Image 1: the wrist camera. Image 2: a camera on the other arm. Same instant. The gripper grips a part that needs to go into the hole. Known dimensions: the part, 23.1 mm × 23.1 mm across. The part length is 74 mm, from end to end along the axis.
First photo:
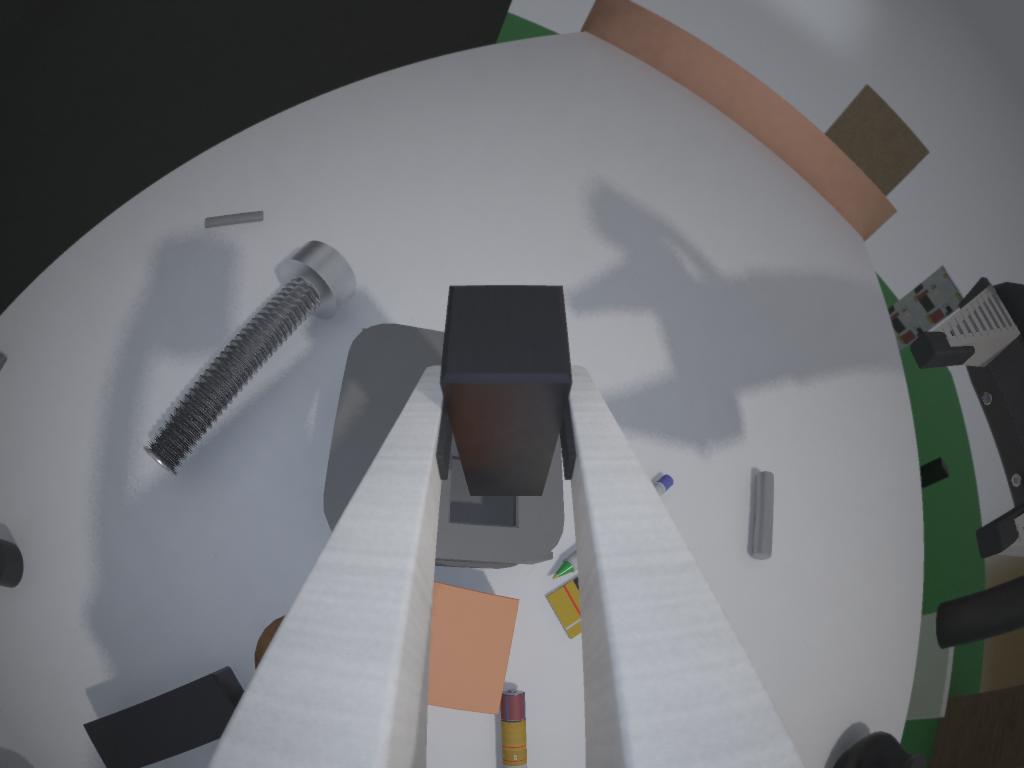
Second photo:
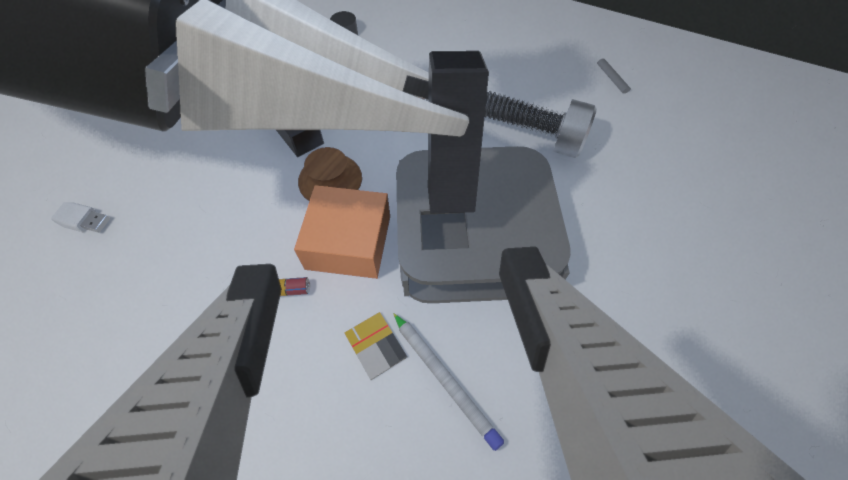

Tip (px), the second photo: (450,201)
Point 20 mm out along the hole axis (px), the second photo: (445,209)
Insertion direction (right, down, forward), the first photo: [-0.31, 0.45, 0.84]

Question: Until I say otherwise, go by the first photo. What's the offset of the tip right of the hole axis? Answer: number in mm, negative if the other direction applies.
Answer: -0.2
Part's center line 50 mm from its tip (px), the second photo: (455,112)
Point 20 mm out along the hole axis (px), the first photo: (500,476)

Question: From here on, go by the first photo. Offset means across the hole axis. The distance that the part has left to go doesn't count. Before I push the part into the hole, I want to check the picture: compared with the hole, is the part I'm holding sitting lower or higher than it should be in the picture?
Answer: higher

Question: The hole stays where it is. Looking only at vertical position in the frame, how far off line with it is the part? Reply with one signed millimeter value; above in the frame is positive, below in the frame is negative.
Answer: +2.2 mm
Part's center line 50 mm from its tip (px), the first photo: (506,389)
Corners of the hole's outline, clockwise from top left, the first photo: (452,455), (516,462), (516,525), (449,521)
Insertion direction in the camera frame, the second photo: [0.00, 0.50, 0.86]
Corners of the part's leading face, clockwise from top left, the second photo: (429,190), (467,189), (472,212), (432,213)

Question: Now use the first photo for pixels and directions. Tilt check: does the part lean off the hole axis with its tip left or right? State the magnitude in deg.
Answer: Right, 18°

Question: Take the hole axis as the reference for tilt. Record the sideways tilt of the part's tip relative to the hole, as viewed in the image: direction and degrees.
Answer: Right, 18°
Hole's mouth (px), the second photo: (444,228)

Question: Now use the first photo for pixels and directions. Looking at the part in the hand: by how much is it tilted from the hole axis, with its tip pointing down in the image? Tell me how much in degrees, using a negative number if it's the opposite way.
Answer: 1

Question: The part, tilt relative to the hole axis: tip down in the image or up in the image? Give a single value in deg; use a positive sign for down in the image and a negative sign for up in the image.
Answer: 1
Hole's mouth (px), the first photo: (484,490)
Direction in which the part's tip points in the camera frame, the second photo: [0.00, 0.75, 0.66]
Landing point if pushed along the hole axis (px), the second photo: (448,227)
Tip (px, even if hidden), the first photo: (506,463)
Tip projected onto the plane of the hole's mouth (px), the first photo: (484,485)

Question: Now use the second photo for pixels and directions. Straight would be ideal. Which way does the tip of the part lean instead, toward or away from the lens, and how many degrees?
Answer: Toward the lens, 18°

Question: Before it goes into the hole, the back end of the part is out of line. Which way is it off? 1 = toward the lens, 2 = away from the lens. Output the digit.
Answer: 2

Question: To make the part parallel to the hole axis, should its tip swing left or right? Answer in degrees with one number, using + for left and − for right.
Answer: 1
